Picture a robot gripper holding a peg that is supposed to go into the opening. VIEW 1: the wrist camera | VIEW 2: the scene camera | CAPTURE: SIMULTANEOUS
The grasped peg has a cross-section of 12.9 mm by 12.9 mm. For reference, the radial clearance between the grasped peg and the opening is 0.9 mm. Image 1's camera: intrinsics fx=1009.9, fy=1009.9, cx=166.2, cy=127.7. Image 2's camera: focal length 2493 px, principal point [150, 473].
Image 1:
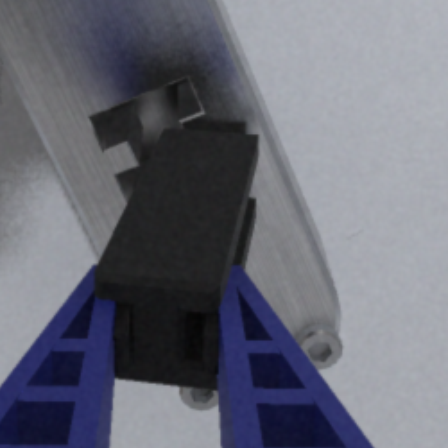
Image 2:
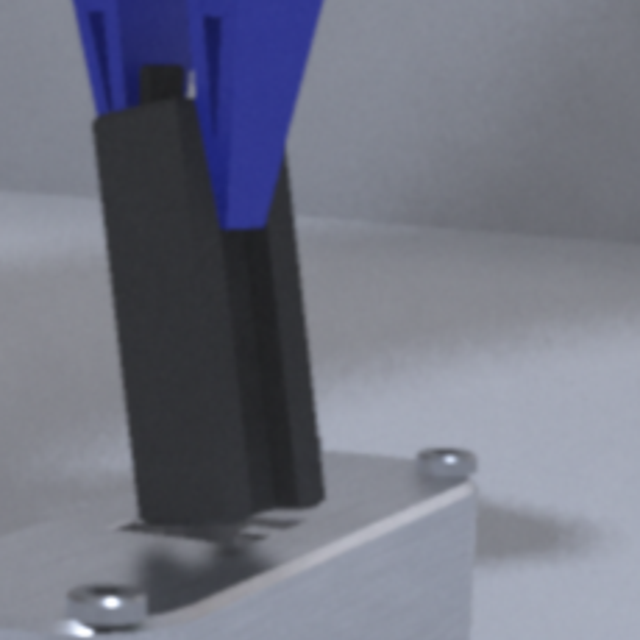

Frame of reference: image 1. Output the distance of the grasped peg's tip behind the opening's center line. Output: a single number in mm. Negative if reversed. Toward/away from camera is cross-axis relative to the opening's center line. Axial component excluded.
3.3
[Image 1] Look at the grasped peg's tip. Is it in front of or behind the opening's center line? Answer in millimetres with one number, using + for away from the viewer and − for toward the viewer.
3.3
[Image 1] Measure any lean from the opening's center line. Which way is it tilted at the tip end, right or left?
right
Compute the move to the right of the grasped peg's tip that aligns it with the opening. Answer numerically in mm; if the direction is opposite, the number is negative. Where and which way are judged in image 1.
-7.2
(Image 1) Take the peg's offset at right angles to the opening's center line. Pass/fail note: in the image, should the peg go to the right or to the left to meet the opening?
To the left
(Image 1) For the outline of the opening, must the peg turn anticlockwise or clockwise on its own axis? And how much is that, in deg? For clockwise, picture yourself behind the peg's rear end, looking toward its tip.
anticlockwise, 24°
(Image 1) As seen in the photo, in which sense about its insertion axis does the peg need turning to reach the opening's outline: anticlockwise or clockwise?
anticlockwise
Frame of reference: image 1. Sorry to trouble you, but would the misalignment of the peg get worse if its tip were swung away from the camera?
No
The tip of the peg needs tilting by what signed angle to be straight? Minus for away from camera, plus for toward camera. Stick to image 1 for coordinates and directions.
-2°
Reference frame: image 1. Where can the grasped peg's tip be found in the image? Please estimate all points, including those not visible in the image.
[211, 172]
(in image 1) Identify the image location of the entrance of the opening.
[158, 144]
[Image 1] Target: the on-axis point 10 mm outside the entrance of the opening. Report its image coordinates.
[157, 172]
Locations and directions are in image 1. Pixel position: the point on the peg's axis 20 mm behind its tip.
[187, 242]
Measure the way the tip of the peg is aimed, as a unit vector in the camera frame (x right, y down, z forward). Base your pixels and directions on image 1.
[0.18, -0.38, 0.91]
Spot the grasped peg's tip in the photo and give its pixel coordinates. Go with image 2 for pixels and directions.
[232, 516]
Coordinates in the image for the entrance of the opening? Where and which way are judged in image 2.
[207, 524]
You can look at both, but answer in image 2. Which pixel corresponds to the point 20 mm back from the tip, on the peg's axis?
[208, 309]
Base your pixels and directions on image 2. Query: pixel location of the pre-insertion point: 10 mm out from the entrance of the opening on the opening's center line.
[210, 424]
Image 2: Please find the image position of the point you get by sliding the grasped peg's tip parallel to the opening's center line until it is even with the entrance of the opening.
[232, 540]
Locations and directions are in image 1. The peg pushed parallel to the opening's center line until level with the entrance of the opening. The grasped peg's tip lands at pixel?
[210, 165]
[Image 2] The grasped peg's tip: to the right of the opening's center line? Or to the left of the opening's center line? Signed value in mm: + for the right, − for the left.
2.4
